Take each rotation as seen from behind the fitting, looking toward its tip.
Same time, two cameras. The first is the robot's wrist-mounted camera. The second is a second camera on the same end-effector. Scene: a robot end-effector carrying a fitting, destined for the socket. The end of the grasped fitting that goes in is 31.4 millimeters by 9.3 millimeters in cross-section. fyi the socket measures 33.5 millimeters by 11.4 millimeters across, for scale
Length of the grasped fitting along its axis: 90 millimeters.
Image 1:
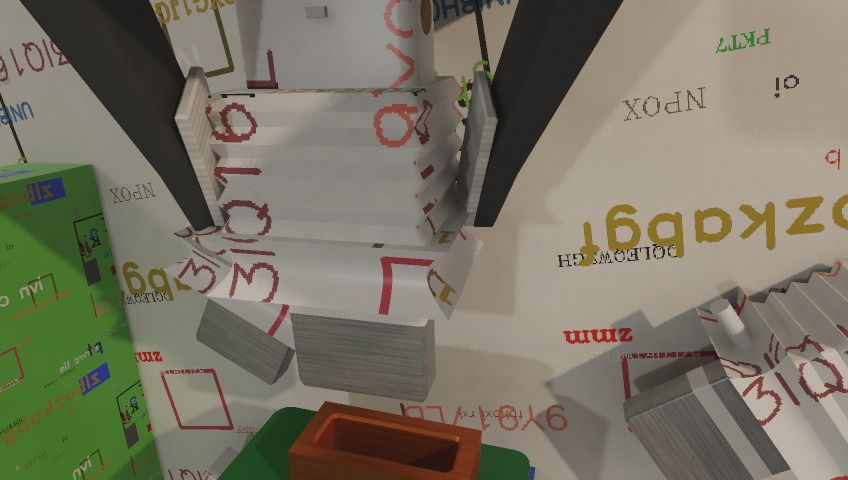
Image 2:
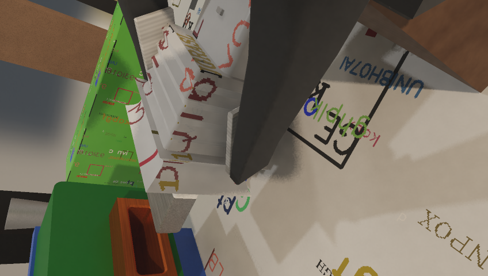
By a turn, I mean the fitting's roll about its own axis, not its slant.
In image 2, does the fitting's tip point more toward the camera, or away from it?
Away

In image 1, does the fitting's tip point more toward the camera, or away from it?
Away

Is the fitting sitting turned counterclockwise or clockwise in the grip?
Clockwise
